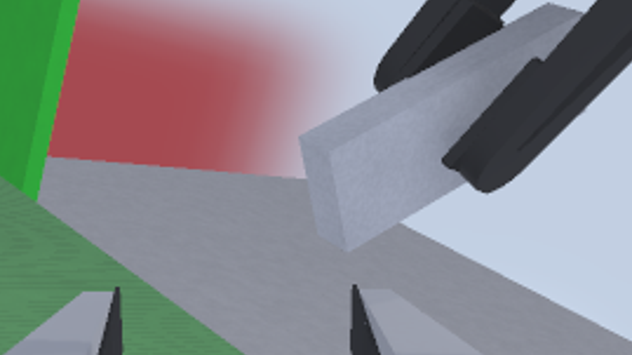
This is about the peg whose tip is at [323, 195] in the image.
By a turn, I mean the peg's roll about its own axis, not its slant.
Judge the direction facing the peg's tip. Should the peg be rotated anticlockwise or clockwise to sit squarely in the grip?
Clockwise
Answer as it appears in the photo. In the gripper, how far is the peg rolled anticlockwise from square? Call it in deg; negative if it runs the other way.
+26
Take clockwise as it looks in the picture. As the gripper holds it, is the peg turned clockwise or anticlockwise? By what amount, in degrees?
Anticlockwise, 26°
